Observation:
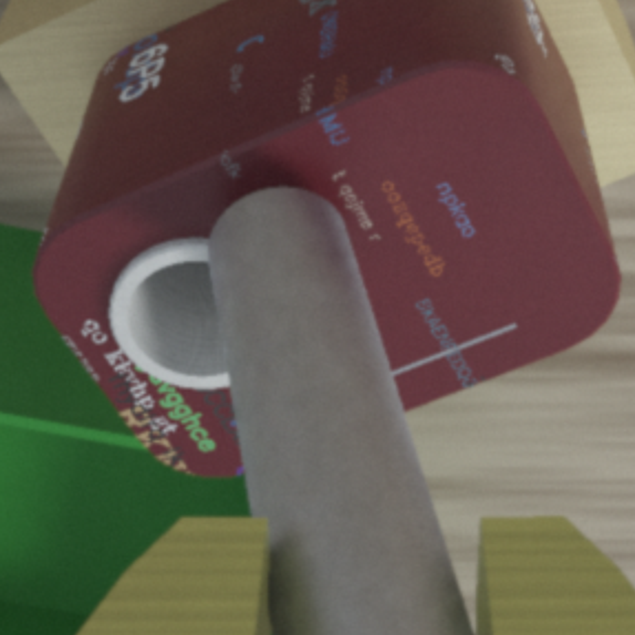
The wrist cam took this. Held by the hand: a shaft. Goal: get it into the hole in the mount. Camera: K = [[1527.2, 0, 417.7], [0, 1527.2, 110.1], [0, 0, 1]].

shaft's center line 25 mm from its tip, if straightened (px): (265, 369)
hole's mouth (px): (199, 320)

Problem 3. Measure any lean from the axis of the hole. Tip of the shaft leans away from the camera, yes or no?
Yes

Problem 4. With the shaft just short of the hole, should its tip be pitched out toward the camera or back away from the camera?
Out toward the camera
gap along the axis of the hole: 0.30 cm
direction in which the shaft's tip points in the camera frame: [-0.21, -0.48, 0.85]

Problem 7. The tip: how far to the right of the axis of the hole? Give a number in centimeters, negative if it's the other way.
0.90

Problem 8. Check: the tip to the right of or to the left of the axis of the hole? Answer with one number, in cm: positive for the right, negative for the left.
0.90
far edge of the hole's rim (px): (192, 376)
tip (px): (277, 247)
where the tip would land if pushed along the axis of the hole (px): (279, 234)

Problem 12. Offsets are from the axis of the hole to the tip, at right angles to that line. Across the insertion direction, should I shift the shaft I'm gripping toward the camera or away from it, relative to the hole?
I should shift it away from the camera.
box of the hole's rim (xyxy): [127, 261, 271, 376]

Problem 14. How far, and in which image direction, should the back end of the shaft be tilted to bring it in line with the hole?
11° to the left

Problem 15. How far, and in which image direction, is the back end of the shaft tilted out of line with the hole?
11° to the right
